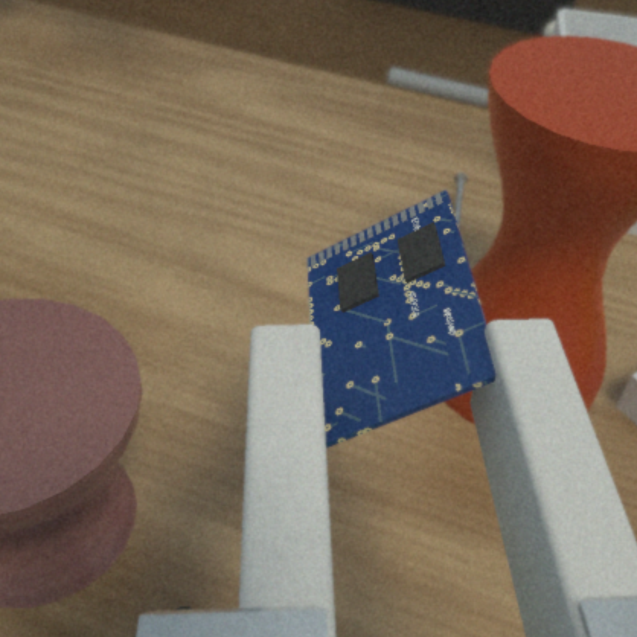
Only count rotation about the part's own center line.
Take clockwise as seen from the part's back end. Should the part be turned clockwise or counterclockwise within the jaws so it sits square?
clockwise
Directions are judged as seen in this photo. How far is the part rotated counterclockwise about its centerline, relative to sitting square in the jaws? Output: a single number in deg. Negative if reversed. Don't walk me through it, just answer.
31
